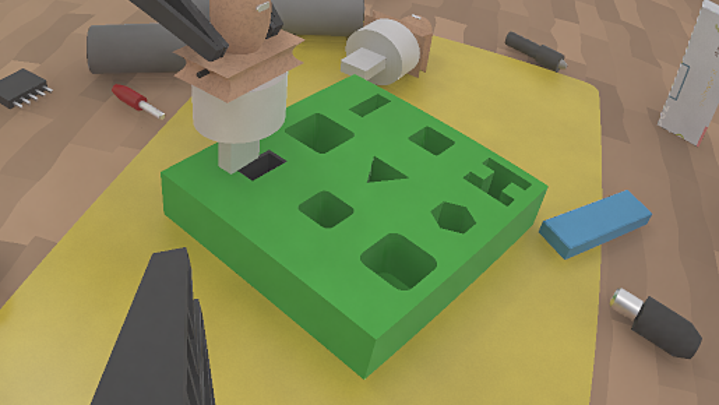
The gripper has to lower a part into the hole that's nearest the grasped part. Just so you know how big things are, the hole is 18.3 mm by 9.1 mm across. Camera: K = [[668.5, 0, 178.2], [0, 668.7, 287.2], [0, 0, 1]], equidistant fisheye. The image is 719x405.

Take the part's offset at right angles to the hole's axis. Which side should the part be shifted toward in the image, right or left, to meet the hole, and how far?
Right, 9 mm

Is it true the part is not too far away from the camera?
Yes

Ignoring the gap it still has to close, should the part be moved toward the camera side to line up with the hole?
No
